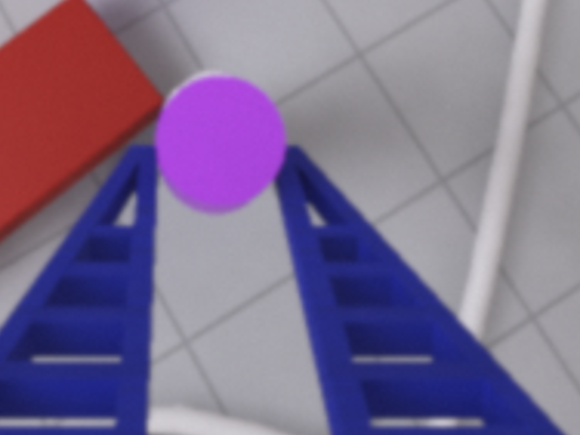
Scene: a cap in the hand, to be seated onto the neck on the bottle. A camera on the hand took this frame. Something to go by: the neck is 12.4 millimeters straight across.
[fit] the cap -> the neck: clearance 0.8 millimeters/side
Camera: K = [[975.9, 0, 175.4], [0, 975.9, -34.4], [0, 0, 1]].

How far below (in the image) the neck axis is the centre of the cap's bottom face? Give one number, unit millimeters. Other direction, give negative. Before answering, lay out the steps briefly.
Lower end at (215, 156), neck at (212, 106)
Gap along the axis ≈ 8.2 mm
Pushed straight on, it lands at (213, 162)
Its miss has a component of 55.8 px toward the bottom of the picture
Scale that way ≈ 5.97 px/mm
Offset = 55.8 / 5.97 = 9.3 mm
Final answer: 9.3
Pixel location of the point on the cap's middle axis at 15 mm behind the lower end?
(219, 143)
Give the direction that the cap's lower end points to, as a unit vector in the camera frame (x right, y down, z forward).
[0.00, 0.30, 0.95]
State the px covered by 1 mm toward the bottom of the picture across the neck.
5.9
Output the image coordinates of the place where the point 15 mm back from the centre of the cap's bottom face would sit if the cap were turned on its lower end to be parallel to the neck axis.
(219, 143)
